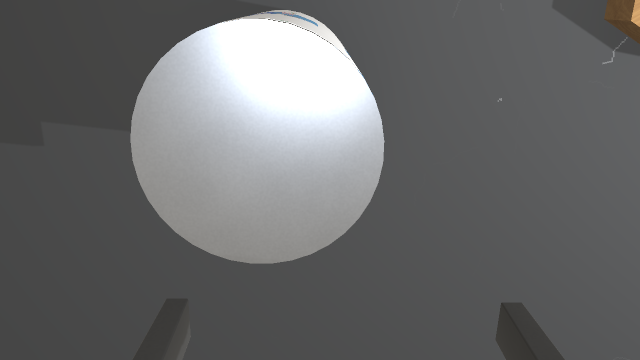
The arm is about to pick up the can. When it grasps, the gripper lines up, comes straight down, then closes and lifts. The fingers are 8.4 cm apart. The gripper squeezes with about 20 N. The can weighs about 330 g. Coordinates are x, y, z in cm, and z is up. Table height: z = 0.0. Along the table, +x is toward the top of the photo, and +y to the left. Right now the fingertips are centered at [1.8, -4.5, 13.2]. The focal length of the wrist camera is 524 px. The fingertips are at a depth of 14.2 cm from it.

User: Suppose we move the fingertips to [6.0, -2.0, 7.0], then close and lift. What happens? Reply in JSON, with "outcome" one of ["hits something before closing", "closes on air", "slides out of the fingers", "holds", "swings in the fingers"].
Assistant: {"outcome": "holds"}

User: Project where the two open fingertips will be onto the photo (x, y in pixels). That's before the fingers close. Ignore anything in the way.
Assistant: [148, 116] and [384, 120]

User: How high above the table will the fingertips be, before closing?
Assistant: 7.0 cm
